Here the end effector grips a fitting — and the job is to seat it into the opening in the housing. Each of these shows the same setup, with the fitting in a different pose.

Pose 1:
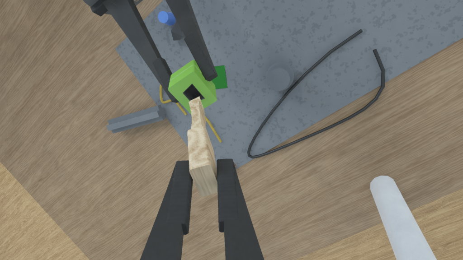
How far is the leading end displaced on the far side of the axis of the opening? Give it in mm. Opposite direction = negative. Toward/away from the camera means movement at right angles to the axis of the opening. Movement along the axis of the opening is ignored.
4.7

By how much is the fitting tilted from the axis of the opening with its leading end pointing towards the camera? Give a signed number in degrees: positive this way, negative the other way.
-3

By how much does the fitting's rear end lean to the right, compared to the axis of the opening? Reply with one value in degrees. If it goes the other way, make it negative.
3

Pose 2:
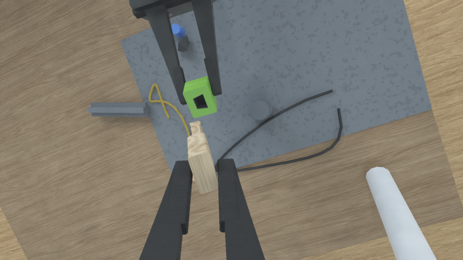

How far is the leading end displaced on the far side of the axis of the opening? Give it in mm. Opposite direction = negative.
-1.4

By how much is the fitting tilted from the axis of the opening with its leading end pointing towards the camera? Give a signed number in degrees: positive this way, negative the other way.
-19

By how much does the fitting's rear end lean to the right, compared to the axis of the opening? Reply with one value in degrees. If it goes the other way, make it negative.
4

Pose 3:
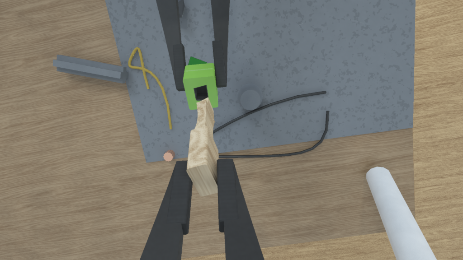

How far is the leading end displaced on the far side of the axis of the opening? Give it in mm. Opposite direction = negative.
-0.9

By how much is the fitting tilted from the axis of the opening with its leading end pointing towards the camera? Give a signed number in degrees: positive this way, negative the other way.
-7

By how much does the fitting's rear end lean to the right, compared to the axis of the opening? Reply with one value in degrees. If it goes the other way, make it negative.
0

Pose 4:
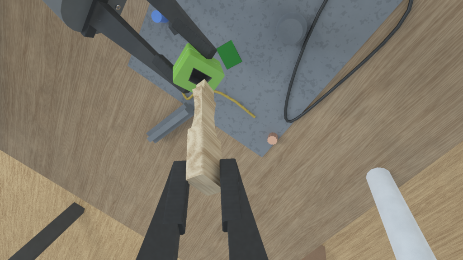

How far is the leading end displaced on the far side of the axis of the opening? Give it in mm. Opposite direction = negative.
3.7

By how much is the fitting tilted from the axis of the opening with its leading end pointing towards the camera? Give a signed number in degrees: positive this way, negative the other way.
9

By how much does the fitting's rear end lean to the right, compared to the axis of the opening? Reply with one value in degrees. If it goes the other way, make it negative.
-7

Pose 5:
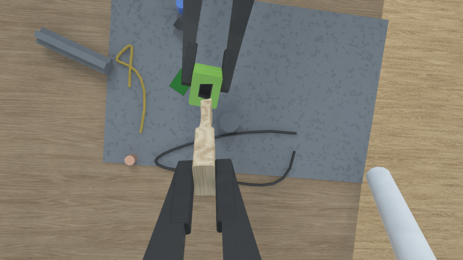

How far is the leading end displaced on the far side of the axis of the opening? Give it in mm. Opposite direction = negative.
-0.8

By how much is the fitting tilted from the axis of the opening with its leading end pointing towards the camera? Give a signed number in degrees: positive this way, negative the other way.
0

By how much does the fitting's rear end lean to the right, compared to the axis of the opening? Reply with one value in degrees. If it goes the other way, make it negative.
1

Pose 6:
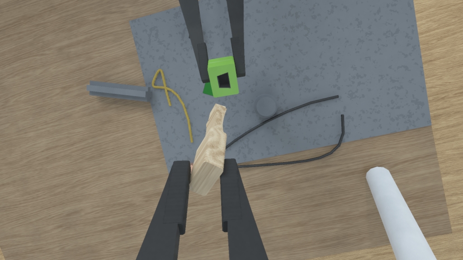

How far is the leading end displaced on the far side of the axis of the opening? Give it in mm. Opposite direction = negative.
4.0

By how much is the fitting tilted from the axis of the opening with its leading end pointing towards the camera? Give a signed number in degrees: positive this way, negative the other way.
-3

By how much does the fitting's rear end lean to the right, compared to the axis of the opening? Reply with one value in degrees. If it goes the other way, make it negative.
-5

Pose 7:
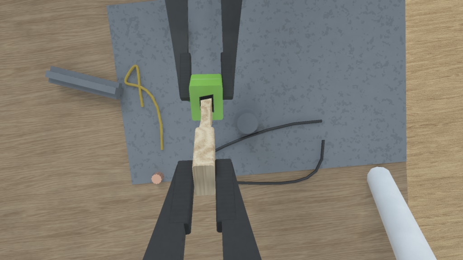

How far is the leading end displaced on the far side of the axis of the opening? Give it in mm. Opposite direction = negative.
0.0

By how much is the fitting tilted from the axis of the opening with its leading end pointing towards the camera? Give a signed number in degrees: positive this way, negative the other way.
0

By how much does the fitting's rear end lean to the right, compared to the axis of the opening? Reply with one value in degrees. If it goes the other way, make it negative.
0

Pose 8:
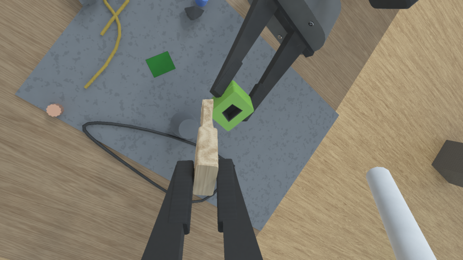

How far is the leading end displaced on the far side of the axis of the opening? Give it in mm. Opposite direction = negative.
-12.3

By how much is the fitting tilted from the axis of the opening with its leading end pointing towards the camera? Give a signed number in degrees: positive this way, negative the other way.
0

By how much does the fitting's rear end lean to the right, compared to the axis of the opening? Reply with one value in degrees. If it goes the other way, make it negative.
0
